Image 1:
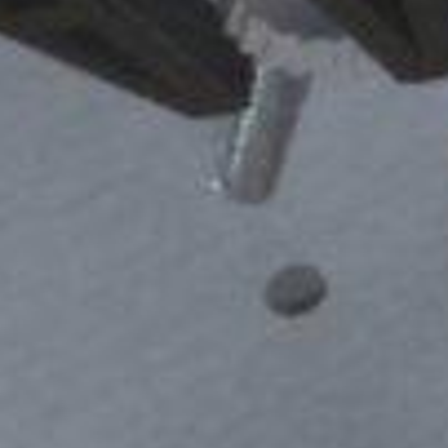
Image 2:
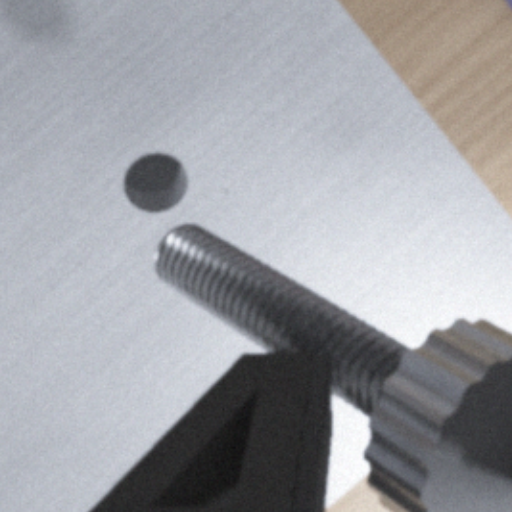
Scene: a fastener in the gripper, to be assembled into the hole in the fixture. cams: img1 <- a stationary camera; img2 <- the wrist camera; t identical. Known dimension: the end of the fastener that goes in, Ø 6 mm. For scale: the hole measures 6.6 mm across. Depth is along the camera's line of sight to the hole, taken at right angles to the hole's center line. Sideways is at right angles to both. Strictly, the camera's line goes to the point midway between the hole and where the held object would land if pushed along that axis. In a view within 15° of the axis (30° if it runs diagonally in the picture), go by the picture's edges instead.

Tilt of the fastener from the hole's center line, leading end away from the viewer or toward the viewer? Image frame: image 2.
toward
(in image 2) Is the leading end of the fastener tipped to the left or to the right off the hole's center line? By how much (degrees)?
left, 23 degrees
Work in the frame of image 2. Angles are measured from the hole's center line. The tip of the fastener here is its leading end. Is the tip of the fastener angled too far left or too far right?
Too far left
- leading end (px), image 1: (244, 182)
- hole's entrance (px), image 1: (296, 289)
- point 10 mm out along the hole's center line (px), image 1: (269, 236)
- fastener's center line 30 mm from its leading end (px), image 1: (293, 24)
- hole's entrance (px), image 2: (156, 183)
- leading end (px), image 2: (180, 253)
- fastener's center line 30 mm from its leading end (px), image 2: (410, 395)
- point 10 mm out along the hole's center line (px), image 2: (168, 218)
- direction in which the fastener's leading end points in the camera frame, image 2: [-0.68, -0.26, 0.69]
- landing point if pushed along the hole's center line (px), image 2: (156, 181)
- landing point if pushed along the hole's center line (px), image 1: (296, 288)
